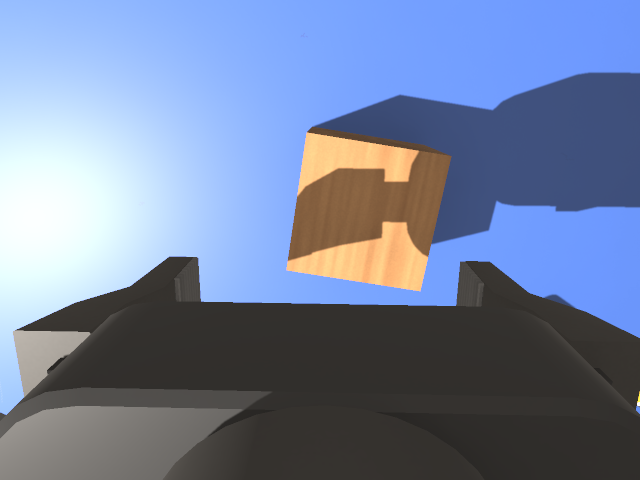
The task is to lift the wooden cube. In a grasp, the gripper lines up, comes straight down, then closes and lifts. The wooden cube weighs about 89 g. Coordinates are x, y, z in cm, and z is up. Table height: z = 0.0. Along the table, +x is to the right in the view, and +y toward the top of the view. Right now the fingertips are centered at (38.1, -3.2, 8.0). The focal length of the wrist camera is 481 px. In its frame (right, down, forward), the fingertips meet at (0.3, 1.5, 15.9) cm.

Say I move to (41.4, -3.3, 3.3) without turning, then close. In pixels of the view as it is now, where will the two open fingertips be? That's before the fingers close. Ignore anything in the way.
(308, 245) and (509, 248)

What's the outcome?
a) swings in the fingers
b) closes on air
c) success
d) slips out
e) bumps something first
e
